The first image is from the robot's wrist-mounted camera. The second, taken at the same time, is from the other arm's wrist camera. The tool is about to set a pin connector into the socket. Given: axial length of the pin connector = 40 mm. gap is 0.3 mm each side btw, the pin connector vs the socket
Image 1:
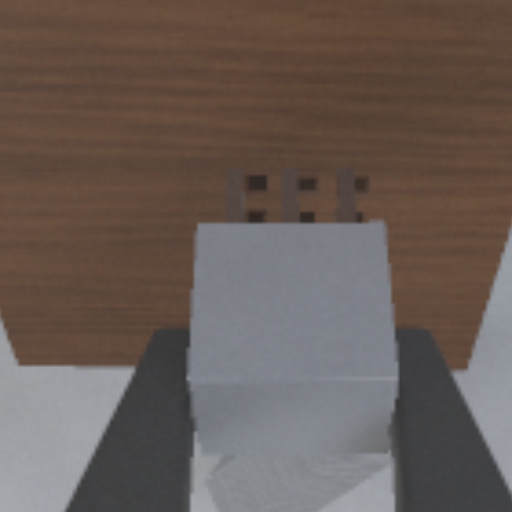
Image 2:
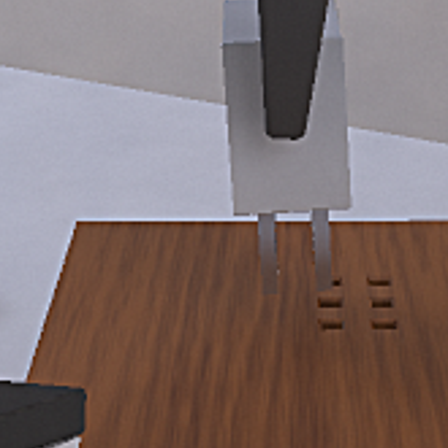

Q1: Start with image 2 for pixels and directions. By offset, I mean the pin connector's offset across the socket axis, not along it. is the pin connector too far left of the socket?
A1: yes
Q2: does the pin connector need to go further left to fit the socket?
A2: no
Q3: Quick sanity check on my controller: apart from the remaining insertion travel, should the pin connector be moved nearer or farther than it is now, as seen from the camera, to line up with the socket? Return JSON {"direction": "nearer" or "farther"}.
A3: {"direction": "farther"}
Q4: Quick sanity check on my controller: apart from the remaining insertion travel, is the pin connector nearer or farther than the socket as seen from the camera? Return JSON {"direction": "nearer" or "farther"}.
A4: {"direction": "nearer"}
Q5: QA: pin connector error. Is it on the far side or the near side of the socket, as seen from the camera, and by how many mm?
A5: Near side, 3.0 mm
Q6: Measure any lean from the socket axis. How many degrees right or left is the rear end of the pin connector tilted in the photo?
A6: 4° left.
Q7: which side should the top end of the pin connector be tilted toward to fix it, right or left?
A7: right
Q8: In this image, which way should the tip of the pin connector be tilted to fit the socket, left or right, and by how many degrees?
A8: Left, 4 degrees
